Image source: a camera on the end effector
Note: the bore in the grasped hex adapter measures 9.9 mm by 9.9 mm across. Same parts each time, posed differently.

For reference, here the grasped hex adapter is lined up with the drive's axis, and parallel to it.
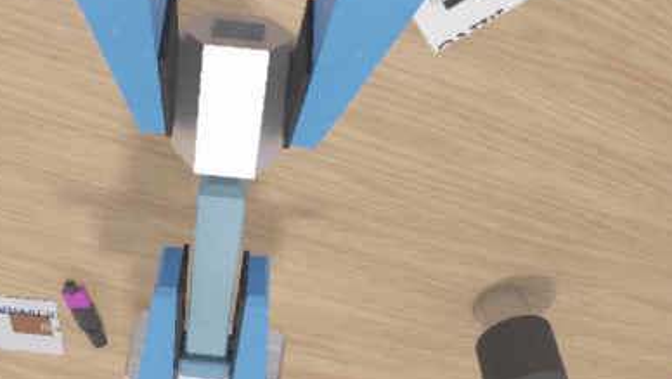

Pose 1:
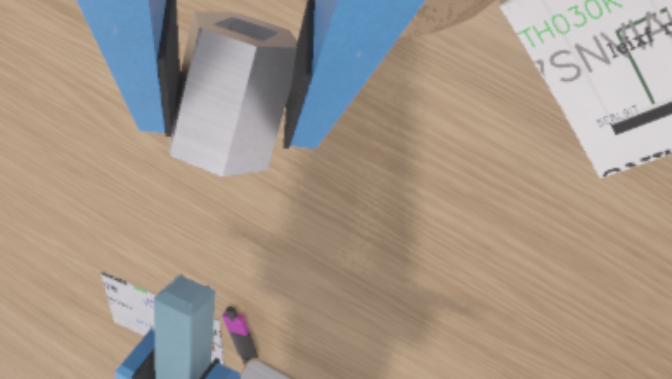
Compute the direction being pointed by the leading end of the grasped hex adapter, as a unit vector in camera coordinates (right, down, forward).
[-0.21, 0.89, 0.41]

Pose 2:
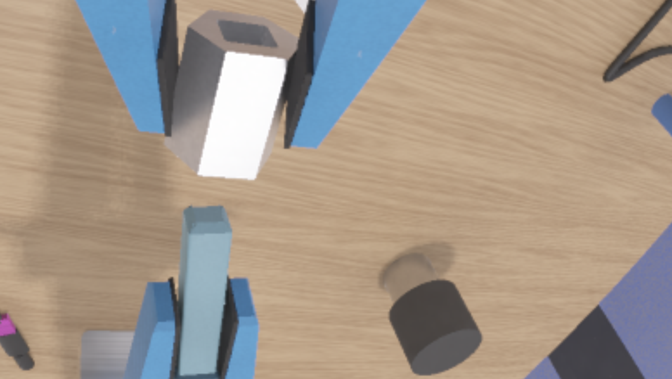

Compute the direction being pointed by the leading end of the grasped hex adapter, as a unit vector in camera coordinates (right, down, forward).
[-0.19, 0.84, 0.52]

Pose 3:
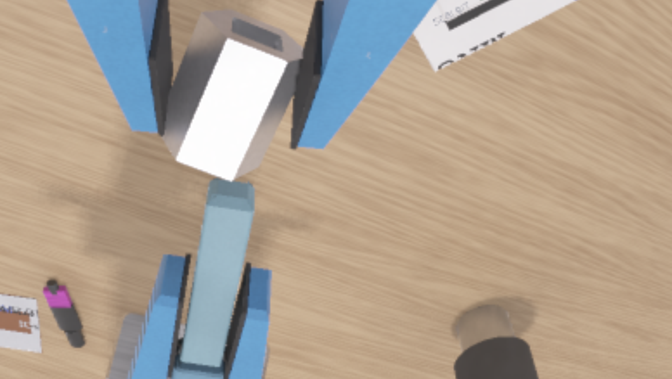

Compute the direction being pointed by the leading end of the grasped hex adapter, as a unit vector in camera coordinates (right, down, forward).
[-0.35, 0.83, 0.44]

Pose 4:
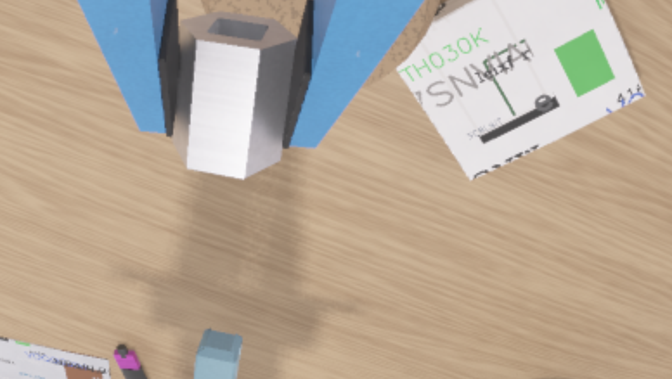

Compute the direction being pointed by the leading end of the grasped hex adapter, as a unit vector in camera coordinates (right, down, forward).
[-0.08, 0.88, 0.46]

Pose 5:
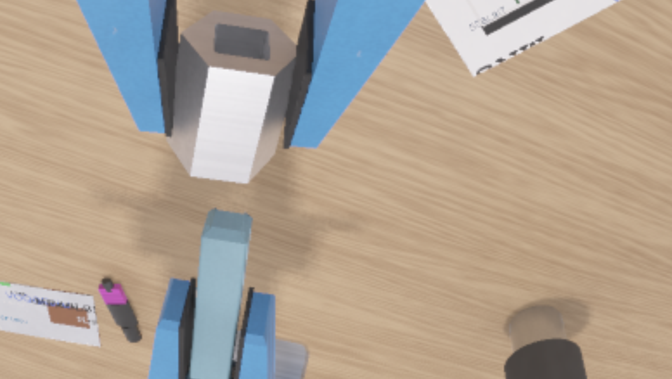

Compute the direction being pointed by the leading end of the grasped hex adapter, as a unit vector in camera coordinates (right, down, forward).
[-0.13, 0.75, 0.65]

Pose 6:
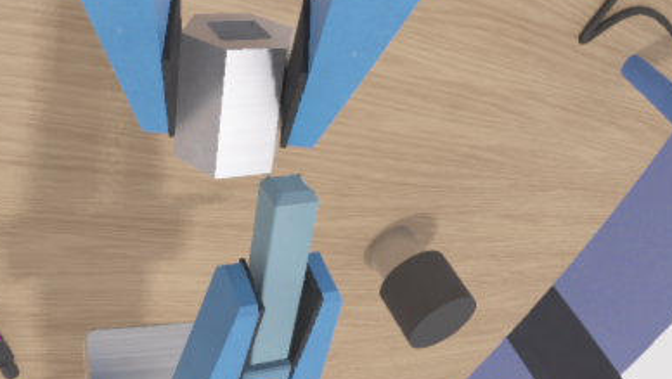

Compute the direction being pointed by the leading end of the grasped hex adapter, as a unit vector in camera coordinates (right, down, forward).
[-0.06, 0.87, 0.48]
